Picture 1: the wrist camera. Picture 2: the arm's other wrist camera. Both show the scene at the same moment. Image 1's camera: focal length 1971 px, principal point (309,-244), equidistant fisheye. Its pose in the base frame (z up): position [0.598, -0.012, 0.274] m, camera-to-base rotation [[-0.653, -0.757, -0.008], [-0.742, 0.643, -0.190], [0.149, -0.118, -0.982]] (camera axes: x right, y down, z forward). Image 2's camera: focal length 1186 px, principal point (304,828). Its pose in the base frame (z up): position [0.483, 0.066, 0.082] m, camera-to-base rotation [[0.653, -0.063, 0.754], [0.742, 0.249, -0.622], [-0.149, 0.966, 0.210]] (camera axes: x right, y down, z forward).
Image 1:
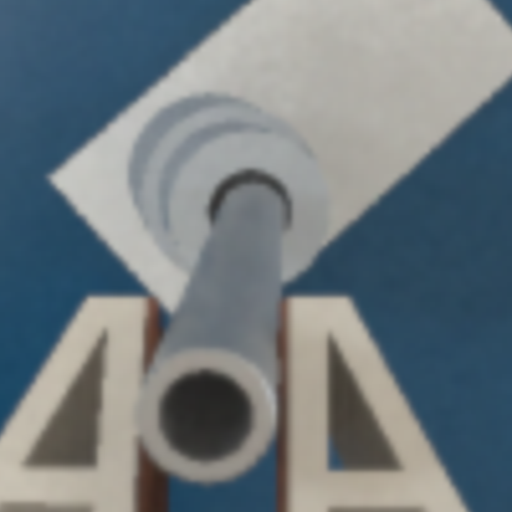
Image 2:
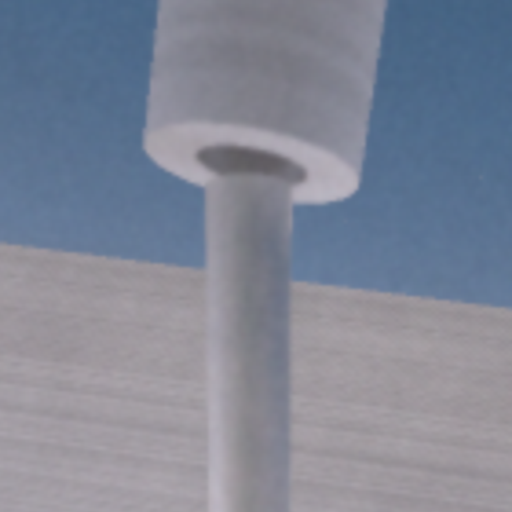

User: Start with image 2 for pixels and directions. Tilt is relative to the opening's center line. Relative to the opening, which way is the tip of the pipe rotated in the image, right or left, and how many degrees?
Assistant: Left, 8 degrees
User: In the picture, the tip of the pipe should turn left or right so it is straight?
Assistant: right
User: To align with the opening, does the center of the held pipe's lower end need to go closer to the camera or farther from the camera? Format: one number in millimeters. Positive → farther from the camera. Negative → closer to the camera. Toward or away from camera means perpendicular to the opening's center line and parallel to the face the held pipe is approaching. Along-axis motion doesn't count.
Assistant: 0
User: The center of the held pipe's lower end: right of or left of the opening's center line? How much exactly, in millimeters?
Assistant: 0 mm
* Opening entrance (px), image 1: (250,211)
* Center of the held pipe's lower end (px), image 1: (252,215)
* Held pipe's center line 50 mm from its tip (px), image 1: (241,264)
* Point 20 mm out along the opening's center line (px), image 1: (273,232)
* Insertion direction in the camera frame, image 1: [-0.15, 0.12, 0.98]
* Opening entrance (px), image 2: (252,166)
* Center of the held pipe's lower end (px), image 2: (248,186)
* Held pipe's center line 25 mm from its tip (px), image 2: (249,488)
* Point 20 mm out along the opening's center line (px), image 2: (221,408)
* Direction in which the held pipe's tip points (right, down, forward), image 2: [0.01, -0.97, -0.24]
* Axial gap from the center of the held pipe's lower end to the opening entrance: 2 mm
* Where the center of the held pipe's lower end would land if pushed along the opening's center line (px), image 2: (251,165)
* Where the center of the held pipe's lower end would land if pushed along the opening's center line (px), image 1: (250,213)
